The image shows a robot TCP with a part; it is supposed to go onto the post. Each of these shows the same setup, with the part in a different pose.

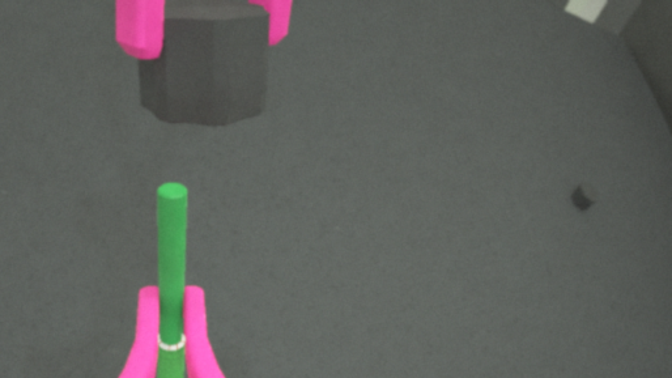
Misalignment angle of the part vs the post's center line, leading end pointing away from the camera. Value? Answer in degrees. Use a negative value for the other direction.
-0.3

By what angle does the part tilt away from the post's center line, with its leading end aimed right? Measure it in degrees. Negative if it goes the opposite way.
+2.3

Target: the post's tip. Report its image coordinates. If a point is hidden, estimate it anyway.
x=172, y=189

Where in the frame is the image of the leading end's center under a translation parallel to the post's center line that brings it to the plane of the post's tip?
x=199, y=208

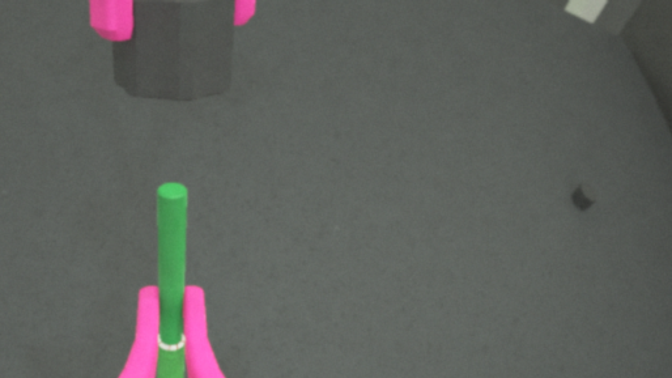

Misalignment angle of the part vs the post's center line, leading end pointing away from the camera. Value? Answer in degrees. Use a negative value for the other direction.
0.0

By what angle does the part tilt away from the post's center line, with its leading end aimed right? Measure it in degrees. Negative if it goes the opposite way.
0.0

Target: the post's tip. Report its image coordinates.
x=172, y=189

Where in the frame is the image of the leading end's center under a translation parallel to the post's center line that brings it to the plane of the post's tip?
x=172, y=189

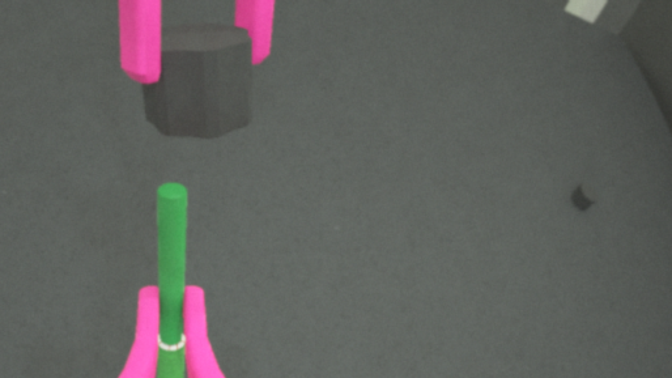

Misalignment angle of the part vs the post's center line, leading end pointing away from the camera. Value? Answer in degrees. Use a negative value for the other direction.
+2.1

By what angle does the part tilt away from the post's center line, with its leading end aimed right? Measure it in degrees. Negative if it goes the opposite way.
+5.1

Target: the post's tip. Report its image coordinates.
x=172, y=189

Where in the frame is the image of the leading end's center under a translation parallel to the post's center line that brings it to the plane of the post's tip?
x=197, y=178
